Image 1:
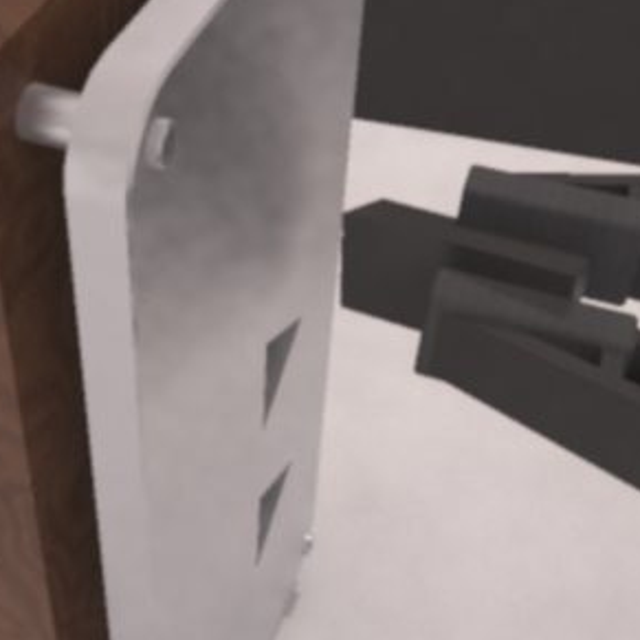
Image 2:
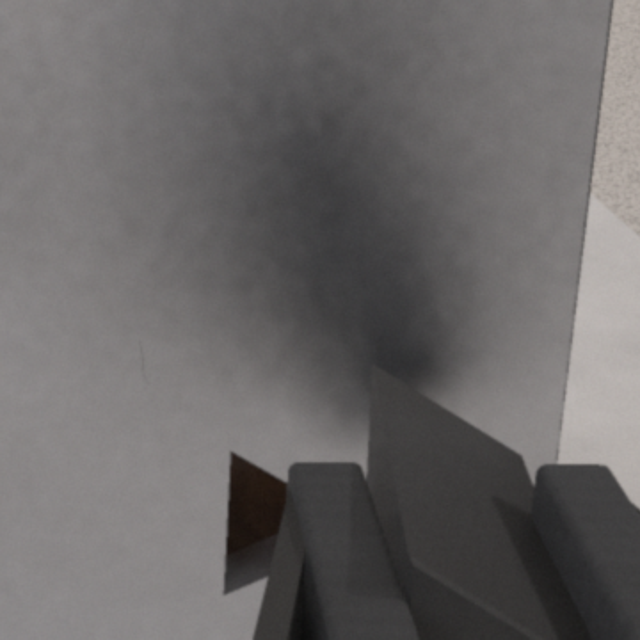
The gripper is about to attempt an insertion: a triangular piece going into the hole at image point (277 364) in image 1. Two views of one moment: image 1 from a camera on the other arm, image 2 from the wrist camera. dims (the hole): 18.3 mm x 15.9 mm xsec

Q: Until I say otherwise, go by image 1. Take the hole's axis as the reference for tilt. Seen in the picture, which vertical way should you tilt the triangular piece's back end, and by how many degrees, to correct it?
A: Up, 1.7°
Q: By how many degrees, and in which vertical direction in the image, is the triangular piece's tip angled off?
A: 1.7° up
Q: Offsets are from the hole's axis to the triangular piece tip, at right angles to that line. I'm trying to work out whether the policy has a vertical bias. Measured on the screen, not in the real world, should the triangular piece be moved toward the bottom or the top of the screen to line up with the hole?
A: Bottom
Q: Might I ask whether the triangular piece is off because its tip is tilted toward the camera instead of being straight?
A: No
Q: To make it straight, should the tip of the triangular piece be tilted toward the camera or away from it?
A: The tip should be tilted 5.5° toward the camera.
